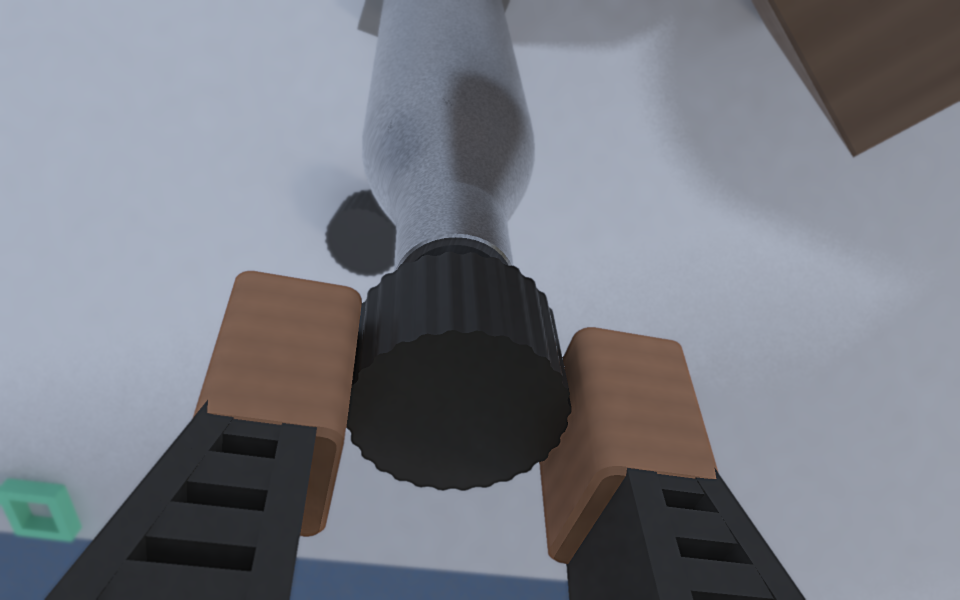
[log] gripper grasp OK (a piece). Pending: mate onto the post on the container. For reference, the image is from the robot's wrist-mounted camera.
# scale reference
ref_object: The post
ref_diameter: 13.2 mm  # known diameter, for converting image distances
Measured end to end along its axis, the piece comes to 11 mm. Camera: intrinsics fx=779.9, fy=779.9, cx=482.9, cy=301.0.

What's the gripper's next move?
It's lined up and straight, so slide it straight on.
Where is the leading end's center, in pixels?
(455, 335)
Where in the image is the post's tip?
(454, 287)
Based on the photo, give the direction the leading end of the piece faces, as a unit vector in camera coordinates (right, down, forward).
[-0.05, -0.61, 0.79]
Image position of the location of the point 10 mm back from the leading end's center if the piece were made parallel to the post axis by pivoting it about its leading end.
(458, 406)
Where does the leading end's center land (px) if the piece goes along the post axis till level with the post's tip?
(453, 287)
